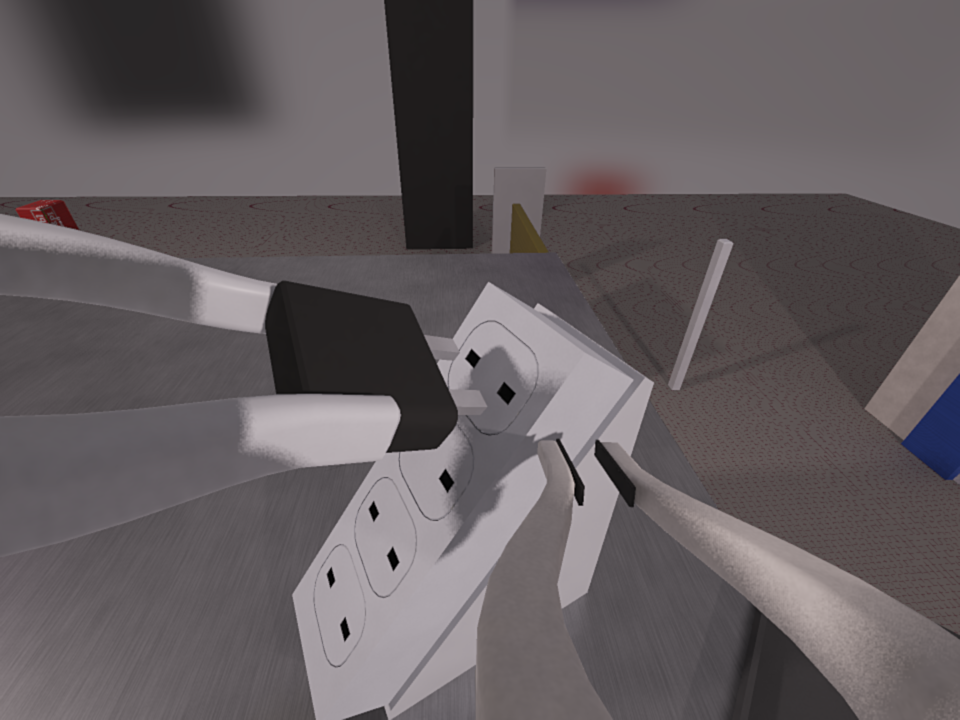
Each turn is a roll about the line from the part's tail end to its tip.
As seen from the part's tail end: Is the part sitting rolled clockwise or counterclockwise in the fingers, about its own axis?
Clockwise
